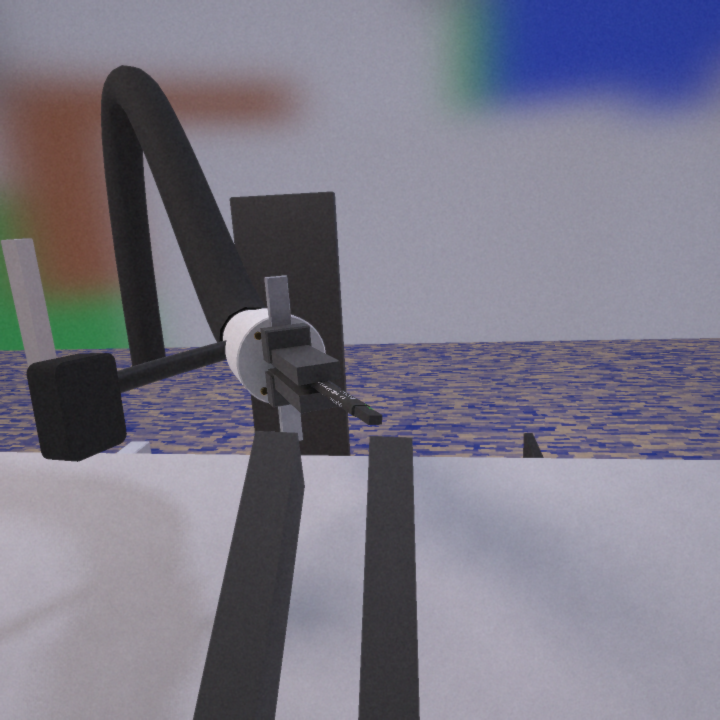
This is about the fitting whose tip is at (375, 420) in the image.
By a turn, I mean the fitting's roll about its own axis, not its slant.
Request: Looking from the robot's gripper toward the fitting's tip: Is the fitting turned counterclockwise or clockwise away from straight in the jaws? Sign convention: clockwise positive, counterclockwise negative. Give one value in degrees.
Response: -10
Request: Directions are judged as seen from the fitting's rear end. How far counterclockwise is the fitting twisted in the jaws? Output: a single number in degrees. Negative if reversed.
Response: 10
